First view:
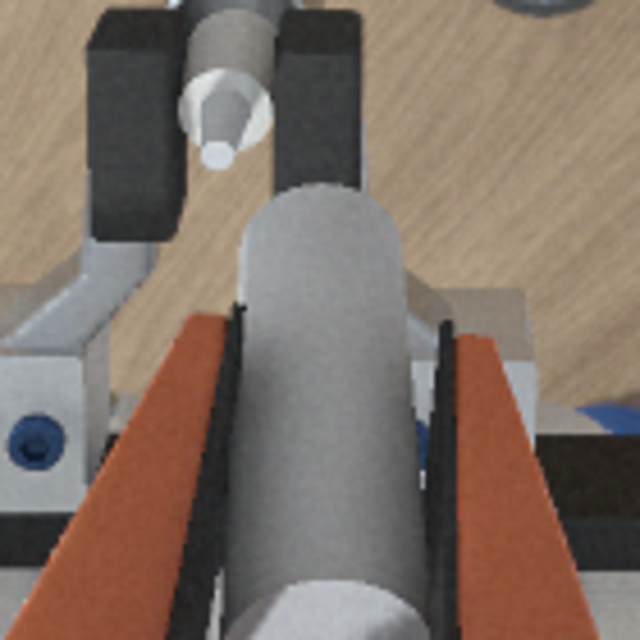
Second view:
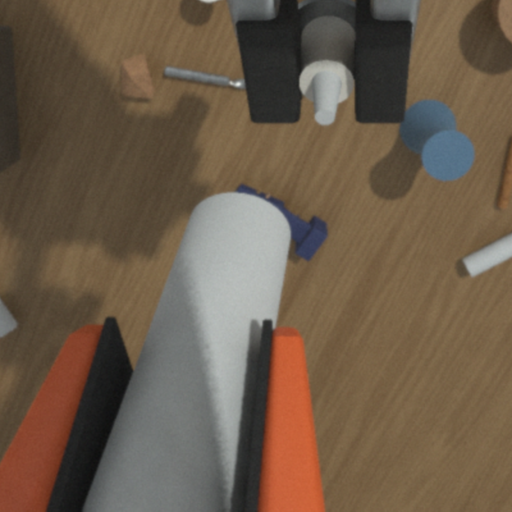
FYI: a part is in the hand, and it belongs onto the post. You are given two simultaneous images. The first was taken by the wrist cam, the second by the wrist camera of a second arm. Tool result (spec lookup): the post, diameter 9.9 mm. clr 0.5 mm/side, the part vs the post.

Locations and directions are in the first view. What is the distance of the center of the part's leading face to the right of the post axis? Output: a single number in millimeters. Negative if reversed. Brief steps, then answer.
Leading end at [321, 250], post at [217, 155]
Gap along the axis ≈ 20.2 mm
Pushed straight on, it lands at [329, 135]
Its miss has a component of 108.5 px to the right
Scale that way ≈ 11.05 px/mm
Offset = 108.5 / 11.05 = 9.8 mm
Final answer: 9.8
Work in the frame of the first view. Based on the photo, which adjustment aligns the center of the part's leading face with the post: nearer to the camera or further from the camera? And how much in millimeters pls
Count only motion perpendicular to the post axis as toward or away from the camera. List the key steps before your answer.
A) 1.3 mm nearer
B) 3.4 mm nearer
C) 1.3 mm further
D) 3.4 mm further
The first view: leading end at [321, 250], post at [217, 155]
The second view: leading end at [240, 229], post at [324, 117]
Let g be the gap along the axis, d the offset away from the first view's camera, and s the offset to the right in the first view
s ≈ 9.8 mm
In the first view it looks 6.0 mm out along the axis: 0.47 g + 0.88 d - 0.05 s = 6.0
In the second view it looks 14.8 mm out along the axis: 0.62 g - 0.78 d - 0.04 s = 14.8
Solving: g = 20.2 mm, d = -3.4 mm
Final answer: D
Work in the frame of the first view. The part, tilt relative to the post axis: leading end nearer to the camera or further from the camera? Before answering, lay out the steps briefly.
Leading end at [321, 250]
30 mm back along its center line: [325, 515]
If it were straight, that would be at [305, 489]
The difference has a component of 24.6 px further from the camera
At about 12.9 px/mm, that's 24.6 / 12.9 = 1.9 mm
Its rear end leans asin(1.9 / 30) = 4° that way, so its leading end points nearer to the camera
Final answer: Nearer
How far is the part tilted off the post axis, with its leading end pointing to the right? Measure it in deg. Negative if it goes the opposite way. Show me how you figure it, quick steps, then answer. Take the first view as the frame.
Leading end at [321, 250]
30 mm back along its center line: [325, 515]
If it were straight, that would be at [305, 489]
The difference has a component of 23.5 px to the right
At about 15.35 px/mm, that's 23.5 / 15.35 = 1.5 mm
Its rear end leans asin(1.5 / 30) = 3° that way, so its leading end points to the left
Final answer: -3
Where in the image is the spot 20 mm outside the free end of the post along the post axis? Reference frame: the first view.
[195, 271]
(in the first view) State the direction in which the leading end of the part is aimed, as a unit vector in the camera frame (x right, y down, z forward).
[-0.06, -0.38, 0.92]
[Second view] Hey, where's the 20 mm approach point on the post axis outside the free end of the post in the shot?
[319, 216]
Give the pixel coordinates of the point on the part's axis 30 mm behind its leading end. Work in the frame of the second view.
[175, 474]
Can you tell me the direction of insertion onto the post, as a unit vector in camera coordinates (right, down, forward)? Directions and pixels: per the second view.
[0.00, -0.63, 0.78]
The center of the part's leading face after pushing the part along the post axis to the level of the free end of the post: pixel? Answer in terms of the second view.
[258, 128]
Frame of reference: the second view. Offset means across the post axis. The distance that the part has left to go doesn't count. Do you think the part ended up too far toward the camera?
No
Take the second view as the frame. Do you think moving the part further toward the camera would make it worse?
No
